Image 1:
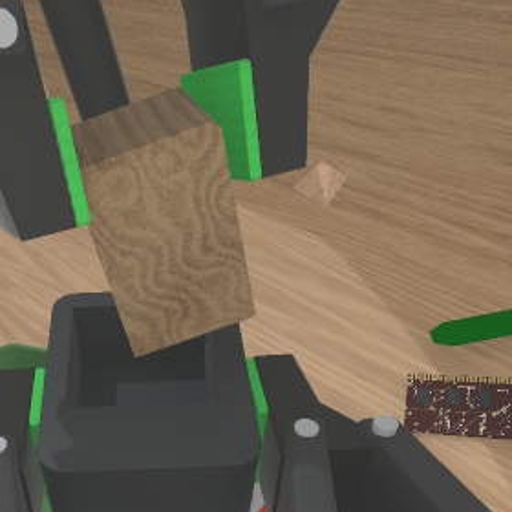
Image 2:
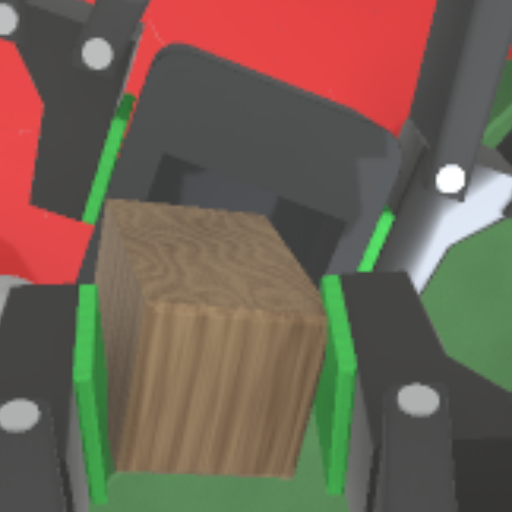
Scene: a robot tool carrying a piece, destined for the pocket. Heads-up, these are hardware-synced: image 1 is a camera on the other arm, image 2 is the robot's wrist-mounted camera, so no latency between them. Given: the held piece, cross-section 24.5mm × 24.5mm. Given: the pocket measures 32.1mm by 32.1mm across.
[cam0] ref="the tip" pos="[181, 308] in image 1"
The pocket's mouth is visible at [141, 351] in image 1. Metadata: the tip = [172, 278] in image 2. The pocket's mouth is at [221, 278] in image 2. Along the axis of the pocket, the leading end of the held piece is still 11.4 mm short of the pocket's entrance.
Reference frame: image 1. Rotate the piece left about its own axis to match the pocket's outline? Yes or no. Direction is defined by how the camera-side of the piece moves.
yes

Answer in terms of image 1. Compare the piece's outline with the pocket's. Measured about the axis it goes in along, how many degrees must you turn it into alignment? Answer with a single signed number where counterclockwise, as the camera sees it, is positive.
-11 degrees

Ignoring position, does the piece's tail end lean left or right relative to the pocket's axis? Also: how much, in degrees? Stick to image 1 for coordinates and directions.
left, 14°

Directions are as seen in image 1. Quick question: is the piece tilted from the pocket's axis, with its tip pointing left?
no

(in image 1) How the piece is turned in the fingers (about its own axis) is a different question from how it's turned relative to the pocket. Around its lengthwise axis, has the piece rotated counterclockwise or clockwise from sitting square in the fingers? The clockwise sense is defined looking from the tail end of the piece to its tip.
clockwise

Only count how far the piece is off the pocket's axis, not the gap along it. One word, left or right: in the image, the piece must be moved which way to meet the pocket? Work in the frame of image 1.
left

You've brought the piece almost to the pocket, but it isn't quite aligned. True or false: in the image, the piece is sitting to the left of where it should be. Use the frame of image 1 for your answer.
False

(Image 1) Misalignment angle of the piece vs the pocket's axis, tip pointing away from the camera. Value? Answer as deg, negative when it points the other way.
-6
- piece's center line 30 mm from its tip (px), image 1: [142, 168]
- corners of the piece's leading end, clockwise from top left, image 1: [120, 299], [217, 265], [250, 318], [140, 356]
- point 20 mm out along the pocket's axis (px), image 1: [138, 276]
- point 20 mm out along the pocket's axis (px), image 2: [226, 310]
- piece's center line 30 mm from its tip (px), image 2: [213, 371]
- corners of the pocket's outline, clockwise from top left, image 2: [163, 152], [347, 221], [274, 394], [98, 333]
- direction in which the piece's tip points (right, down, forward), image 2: [-0.21, -0.50, 0.84]
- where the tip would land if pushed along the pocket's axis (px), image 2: [172, 262]
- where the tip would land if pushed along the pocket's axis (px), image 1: [180, 348]

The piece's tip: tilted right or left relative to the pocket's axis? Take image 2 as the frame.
left
